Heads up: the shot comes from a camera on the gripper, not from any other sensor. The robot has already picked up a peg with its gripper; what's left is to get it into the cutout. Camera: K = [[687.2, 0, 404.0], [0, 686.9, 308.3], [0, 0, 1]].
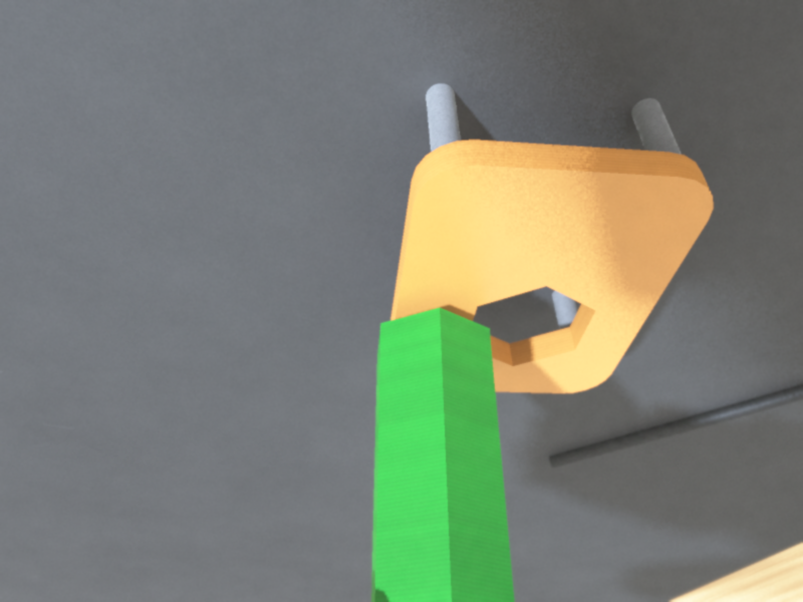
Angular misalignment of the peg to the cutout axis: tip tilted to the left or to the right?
right

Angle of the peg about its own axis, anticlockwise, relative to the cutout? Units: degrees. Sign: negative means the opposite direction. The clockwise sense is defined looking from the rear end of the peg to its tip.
1

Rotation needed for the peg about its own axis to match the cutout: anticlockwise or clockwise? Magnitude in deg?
1° clockwise

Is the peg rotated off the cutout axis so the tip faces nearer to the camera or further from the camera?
nearer

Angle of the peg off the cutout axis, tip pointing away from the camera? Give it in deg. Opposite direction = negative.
-2

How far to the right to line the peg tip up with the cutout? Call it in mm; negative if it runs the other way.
18.9

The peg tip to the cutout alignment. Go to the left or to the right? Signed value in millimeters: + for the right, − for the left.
18.9
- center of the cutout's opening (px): [528, 329]
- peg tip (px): [431, 343]
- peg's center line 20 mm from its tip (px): [434, 438]
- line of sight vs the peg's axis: 57°
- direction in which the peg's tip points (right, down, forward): [0.00, -0.81, 0.59]
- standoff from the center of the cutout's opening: 2.5 mm
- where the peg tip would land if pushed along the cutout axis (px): [430, 332]
